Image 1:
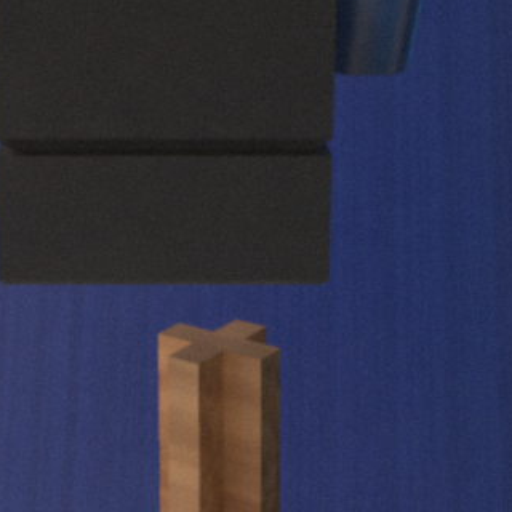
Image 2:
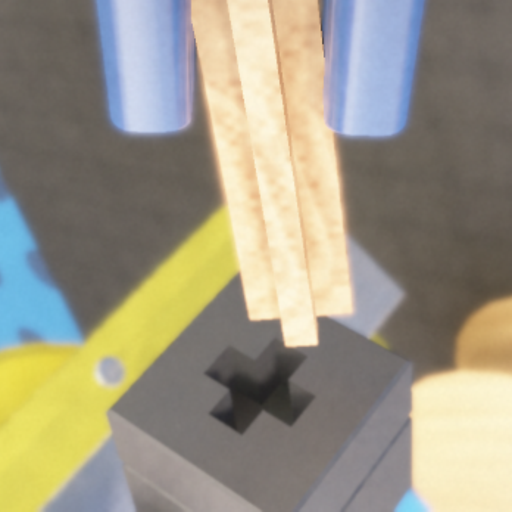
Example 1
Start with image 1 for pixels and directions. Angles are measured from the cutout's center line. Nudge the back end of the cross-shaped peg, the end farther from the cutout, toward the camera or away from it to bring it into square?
Away from it

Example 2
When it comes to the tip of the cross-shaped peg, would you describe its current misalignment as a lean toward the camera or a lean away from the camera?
Away

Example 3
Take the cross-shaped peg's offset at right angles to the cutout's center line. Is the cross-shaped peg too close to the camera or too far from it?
Too far

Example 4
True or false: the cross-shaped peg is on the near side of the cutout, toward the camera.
False

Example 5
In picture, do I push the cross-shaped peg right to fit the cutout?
No

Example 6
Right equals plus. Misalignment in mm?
4 mm

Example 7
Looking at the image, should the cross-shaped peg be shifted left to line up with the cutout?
Yes
